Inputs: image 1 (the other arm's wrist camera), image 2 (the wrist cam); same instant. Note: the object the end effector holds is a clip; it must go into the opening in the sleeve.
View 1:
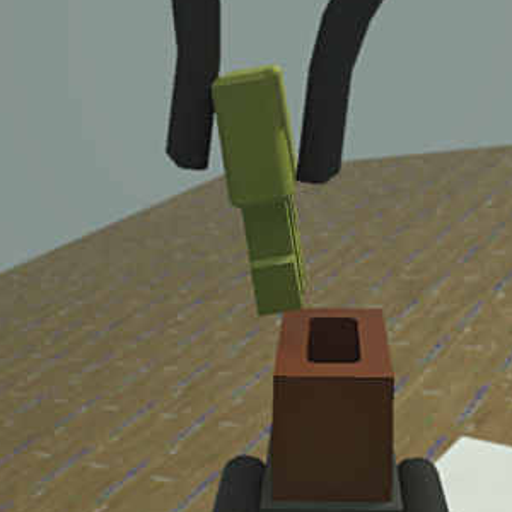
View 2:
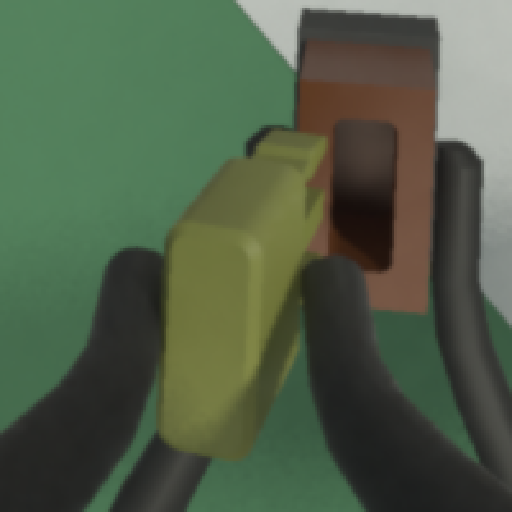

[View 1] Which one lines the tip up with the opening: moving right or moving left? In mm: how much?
right, 8.1 mm
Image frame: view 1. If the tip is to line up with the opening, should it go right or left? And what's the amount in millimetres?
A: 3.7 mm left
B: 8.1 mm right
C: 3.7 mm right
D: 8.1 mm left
B
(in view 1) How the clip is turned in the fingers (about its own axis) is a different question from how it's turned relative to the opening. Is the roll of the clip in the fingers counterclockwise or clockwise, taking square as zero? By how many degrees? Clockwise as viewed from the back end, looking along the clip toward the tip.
0°
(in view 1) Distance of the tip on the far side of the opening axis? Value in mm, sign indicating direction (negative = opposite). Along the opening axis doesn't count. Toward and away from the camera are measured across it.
+1.7
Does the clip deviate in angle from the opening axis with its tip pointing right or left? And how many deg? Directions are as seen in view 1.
right, 10°
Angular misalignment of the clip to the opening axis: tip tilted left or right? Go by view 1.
right
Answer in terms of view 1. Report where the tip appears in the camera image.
[283, 295]
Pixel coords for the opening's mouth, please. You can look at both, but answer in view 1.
[333, 338]
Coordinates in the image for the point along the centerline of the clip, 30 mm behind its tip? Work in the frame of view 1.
[254, 112]
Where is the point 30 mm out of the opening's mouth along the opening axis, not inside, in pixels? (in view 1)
[336, 151]
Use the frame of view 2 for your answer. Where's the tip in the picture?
[296, 197]
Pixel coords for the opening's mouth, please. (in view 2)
[362, 195]
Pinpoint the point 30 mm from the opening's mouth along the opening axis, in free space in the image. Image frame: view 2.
[360, 313]
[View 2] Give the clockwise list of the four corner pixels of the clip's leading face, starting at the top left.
[272, 128], [326, 136], [320, 268], [266, 258]
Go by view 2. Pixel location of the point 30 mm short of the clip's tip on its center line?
[226, 312]
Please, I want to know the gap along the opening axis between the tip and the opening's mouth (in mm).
6.2 mm
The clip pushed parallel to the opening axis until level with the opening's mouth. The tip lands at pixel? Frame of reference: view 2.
[299, 178]
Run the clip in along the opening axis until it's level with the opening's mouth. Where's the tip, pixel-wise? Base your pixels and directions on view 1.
[282, 334]
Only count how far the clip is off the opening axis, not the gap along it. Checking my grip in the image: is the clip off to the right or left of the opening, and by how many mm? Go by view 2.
Left, 8.2 mm
